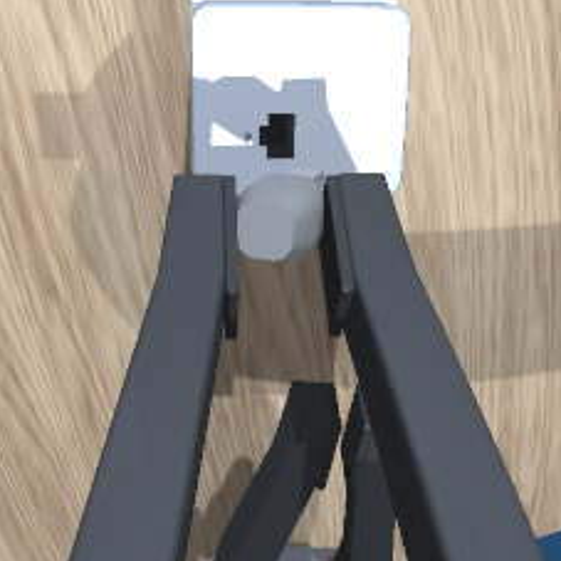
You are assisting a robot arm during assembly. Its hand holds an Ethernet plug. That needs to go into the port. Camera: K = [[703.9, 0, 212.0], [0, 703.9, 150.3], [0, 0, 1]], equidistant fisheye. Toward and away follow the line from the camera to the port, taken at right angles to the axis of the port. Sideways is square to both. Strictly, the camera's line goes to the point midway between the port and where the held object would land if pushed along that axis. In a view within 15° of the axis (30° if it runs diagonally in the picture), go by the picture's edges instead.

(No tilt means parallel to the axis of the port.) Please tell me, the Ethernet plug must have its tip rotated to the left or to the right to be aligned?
To the left.

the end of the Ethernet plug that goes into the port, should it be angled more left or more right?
left

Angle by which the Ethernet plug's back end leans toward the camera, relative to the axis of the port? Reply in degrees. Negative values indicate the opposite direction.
16

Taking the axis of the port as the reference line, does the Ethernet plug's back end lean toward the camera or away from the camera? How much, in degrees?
Toward, 16°

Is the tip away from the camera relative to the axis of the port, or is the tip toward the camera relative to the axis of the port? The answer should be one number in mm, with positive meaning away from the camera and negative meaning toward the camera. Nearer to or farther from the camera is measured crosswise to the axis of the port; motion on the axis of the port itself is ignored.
6

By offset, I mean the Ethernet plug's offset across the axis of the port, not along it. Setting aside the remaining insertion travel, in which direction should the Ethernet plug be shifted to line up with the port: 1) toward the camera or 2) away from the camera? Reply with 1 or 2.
1
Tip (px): (307, 195)
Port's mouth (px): (281, 136)
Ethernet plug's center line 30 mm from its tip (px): (268, 227)
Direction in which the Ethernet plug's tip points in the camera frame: [0.36, -0.13, 0.93]
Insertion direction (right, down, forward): [0.00, -0.28, 0.96]
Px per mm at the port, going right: 3.9
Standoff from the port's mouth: 31 mm
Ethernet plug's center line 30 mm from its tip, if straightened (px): (329, 253)
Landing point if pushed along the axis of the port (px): (291, 154)
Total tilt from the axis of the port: 23°
